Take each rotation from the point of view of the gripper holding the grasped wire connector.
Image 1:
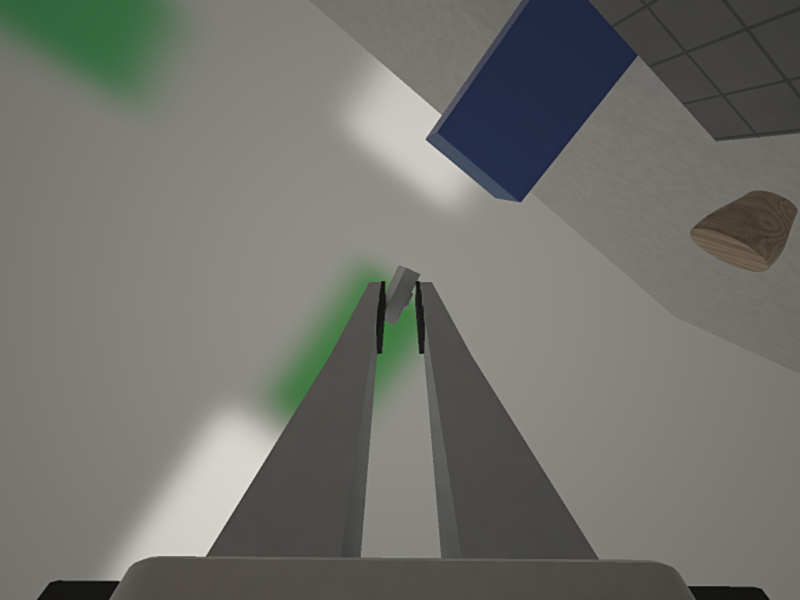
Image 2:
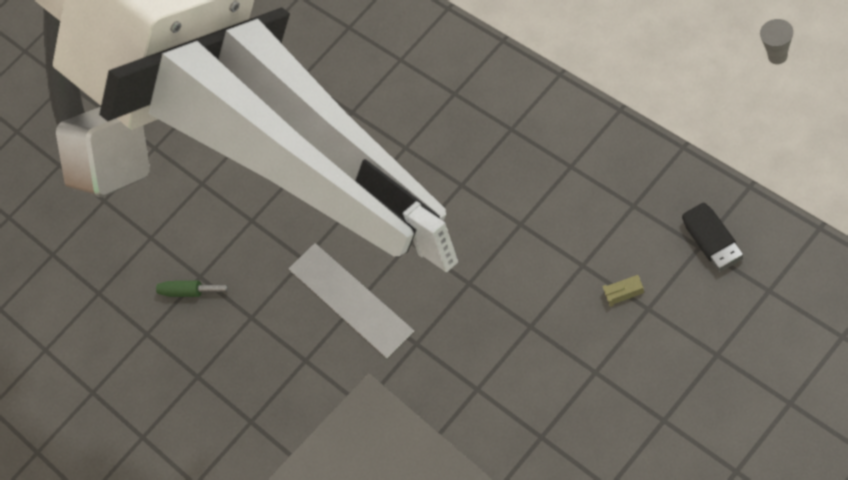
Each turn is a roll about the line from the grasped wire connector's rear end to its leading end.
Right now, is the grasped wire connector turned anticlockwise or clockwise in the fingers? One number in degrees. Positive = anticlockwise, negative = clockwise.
-27

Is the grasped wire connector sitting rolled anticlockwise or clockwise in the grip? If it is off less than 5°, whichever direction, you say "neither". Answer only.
clockwise
